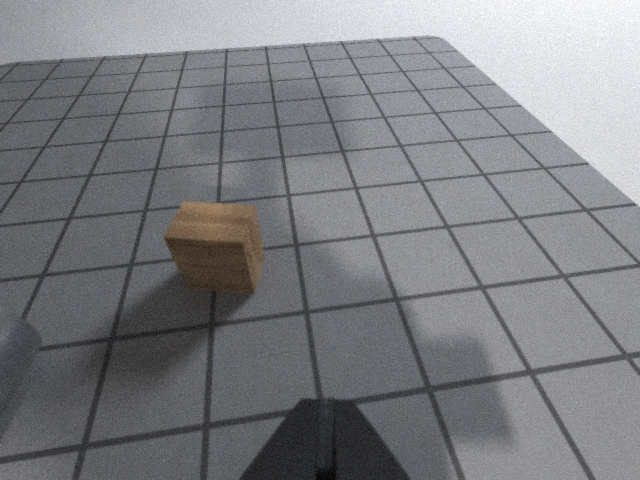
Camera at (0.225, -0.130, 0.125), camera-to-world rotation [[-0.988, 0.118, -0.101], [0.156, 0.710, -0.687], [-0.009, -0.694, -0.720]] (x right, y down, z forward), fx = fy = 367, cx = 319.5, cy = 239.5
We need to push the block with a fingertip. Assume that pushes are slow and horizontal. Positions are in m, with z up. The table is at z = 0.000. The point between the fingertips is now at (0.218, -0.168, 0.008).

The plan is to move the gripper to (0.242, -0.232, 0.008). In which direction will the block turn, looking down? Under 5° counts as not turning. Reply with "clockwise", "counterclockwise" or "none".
counterclockwise

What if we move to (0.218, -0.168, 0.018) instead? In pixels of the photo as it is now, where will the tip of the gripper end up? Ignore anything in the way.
(326, 404)

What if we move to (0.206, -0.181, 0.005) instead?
(355, 373)

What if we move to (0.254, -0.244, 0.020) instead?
(209, 228)
